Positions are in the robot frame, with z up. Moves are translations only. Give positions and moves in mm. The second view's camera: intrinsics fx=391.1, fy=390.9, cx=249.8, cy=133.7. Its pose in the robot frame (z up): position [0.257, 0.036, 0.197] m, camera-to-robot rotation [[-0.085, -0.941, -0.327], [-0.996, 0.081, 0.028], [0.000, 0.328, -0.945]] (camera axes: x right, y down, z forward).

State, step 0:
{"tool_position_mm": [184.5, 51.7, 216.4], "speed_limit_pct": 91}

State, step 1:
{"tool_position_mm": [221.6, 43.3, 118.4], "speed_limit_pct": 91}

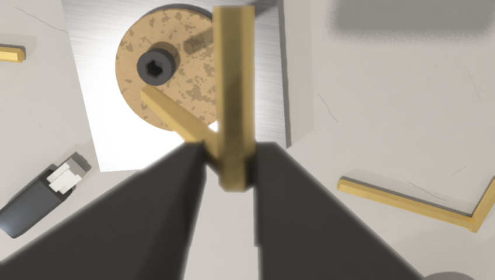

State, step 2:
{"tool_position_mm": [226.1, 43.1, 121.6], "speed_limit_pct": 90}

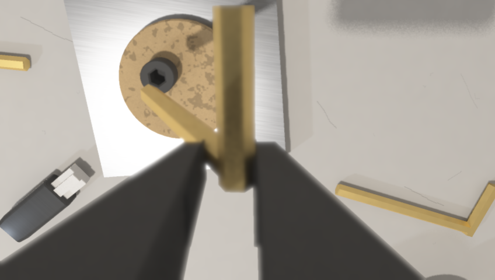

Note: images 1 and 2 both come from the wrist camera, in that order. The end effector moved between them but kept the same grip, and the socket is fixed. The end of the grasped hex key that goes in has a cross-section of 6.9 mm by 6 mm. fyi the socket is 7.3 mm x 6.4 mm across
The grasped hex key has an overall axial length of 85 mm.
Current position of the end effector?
[226.1, 43.1, 121.6]
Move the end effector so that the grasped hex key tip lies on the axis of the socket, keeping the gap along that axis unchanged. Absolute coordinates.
[226.2, 47.1, 121.6]
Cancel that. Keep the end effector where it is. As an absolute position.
[226.1, 43.1, 121.6]
